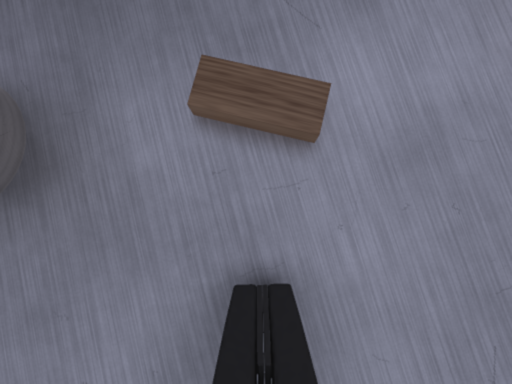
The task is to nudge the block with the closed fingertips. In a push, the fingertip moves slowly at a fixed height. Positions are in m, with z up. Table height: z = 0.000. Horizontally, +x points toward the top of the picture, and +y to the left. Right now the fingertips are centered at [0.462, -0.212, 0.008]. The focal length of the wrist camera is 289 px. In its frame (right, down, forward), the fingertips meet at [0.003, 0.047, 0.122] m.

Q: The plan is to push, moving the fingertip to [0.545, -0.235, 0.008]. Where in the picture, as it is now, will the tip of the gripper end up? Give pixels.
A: [312, 114]

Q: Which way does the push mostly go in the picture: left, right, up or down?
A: up

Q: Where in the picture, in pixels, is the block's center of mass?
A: [259, 99]

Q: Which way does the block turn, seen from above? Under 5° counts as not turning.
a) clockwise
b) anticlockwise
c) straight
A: b

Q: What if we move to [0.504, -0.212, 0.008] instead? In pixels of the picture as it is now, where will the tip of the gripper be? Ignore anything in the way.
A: [263, 205]

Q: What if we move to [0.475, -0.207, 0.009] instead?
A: [252, 272]

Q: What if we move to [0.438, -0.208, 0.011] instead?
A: [254, 367]
